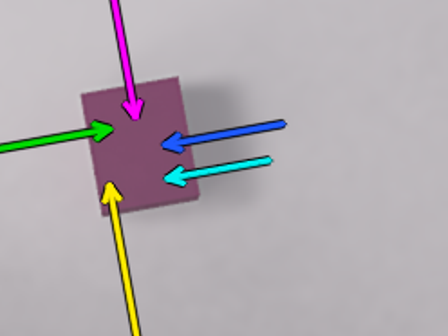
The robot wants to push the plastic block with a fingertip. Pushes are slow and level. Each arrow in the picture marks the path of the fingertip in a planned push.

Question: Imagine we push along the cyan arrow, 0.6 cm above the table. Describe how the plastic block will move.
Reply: It slides, and turns clockwise by about 40° (seen from above).

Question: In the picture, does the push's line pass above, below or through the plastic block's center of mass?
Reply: Below it

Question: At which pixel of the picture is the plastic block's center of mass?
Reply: (139, 147)

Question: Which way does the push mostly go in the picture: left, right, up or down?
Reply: left

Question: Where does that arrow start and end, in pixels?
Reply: From (268, 160) to (167, 178)
